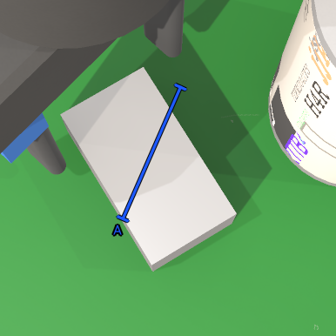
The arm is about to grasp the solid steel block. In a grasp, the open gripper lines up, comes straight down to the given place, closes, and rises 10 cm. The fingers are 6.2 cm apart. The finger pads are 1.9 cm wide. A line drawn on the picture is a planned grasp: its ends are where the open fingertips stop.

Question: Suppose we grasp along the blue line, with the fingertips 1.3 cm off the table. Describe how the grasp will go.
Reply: A finger hits the solid steel block on the way in.
